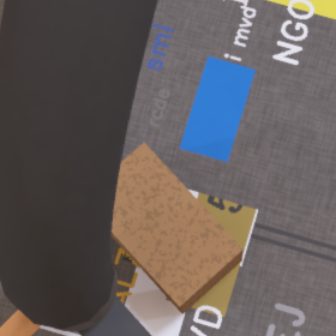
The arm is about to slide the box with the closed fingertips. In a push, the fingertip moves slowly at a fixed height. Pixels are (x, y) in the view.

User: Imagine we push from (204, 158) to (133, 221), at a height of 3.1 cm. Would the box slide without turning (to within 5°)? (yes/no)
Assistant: no
